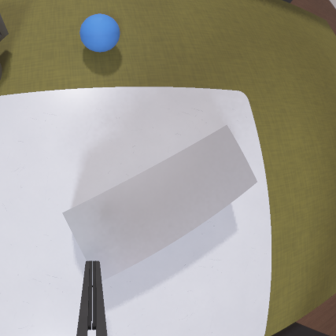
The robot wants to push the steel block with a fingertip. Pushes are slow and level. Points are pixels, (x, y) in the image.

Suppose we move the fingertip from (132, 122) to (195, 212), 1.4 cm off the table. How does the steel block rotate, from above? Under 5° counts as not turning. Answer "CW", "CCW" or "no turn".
CW
